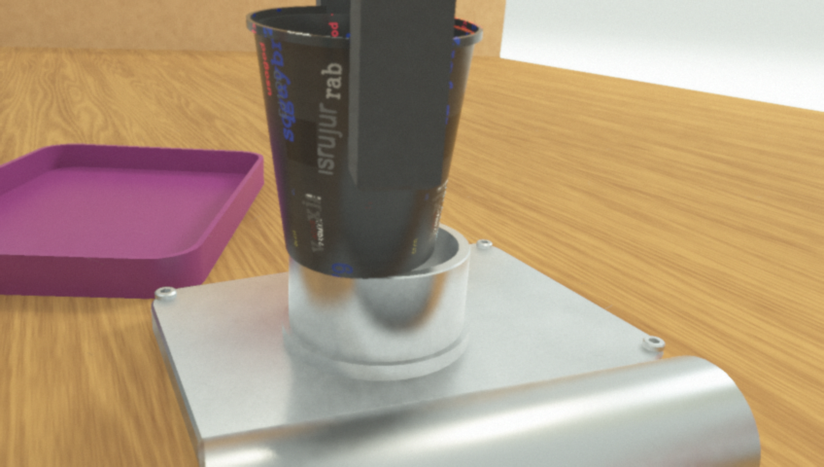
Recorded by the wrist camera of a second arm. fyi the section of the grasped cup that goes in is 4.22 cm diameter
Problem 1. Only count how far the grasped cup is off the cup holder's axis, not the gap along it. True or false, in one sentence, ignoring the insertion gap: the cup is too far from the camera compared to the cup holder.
False, it is not too far from the camera.
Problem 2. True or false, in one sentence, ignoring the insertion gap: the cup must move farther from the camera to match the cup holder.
True, it must move farther from the camera.
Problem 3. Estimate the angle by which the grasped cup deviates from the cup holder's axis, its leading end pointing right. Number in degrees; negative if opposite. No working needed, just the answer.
0
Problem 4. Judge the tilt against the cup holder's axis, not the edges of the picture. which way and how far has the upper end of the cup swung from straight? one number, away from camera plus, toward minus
-6°
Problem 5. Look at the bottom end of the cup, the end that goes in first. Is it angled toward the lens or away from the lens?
away
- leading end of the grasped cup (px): [360, 241]
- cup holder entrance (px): [380, 240]
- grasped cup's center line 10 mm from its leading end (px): [361, 209]
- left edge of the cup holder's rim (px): [300, 237]
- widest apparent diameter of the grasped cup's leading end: 149 px
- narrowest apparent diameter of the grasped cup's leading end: 68 px
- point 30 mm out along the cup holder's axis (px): [384, 140]
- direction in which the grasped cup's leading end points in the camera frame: [-0.06, 0.90, 0.44]
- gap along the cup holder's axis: 2 mm
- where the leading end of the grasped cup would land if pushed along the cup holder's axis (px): [360, 248]
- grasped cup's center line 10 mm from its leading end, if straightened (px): [361, 207]
